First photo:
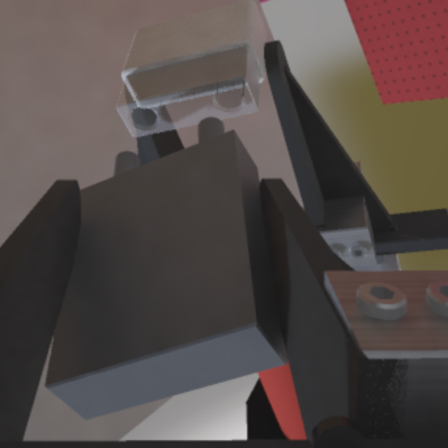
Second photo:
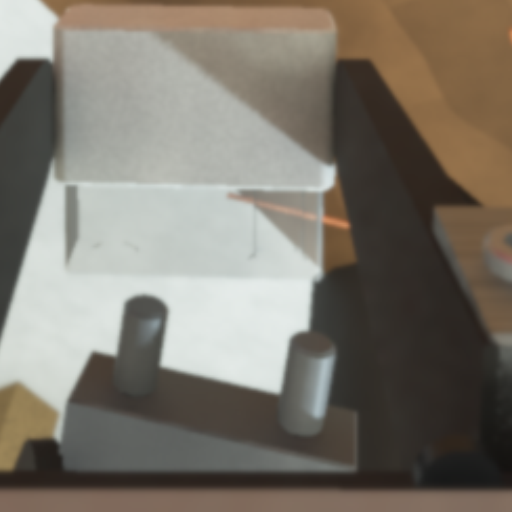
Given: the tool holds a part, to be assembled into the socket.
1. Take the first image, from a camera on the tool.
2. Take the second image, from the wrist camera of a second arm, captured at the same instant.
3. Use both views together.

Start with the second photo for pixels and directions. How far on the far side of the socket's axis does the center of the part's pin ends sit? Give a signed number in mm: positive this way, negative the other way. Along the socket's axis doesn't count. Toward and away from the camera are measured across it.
-4
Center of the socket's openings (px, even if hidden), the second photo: [195, 259]
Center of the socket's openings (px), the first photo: [185, 109]
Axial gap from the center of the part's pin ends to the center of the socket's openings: 8 mm
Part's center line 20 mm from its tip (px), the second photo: [208, 451]
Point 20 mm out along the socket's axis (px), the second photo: [194, 388]
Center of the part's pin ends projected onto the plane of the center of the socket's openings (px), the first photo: [172, 122]
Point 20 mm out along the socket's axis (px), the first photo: [175, 164]
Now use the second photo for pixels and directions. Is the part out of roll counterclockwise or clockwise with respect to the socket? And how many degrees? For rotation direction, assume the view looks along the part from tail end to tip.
Counterclockwise, 6°
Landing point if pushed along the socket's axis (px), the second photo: [229, 271]
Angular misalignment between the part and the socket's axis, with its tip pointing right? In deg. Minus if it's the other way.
+8
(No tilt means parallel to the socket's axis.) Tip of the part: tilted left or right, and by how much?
Right by 8°
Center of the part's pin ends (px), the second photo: [228, 322]
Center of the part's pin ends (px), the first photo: [168, 142]
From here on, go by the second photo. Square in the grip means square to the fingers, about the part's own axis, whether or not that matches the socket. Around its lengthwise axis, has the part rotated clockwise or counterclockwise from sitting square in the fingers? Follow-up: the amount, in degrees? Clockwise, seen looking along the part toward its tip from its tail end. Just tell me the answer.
Counterclockwise, 27°
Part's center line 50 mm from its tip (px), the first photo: [165, 317]
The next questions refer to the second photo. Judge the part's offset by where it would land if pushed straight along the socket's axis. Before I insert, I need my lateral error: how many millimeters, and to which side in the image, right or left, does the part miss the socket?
5 mm, right
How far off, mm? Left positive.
-5 mm
